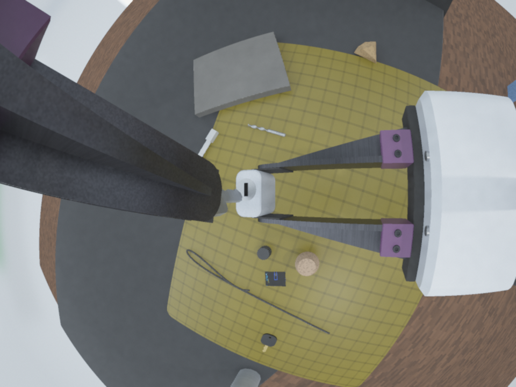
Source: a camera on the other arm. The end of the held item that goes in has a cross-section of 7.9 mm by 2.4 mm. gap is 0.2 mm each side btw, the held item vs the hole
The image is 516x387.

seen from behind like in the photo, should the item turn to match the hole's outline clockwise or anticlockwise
clockwise
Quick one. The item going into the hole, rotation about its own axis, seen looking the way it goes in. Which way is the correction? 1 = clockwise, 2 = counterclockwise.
1
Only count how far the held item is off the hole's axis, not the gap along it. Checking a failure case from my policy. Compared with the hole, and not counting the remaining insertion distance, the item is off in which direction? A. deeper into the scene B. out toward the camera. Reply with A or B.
A
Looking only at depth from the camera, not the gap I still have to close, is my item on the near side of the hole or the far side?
It's on the far side.
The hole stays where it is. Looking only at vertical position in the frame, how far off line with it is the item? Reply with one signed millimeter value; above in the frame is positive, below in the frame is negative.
-3.6 mm
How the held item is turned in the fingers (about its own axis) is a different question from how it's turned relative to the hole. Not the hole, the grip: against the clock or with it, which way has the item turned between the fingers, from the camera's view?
against
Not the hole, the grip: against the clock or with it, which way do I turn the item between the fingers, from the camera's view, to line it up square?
with
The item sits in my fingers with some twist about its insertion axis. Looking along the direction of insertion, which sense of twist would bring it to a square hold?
Clockwise
